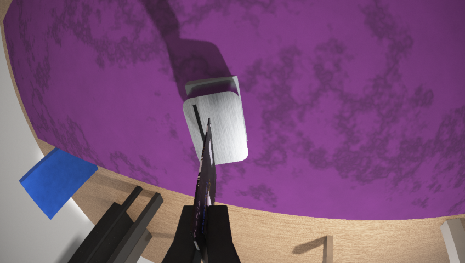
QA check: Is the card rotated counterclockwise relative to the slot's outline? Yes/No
No
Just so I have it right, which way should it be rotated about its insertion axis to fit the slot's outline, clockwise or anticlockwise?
Anticlockwise
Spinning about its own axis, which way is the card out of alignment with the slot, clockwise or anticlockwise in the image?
It's out clockwise.
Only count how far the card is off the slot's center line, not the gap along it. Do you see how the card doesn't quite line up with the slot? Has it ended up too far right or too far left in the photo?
It's ended up too far right.
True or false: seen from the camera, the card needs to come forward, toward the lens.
False
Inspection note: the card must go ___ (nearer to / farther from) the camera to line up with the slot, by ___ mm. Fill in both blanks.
Farther from, 4 mm
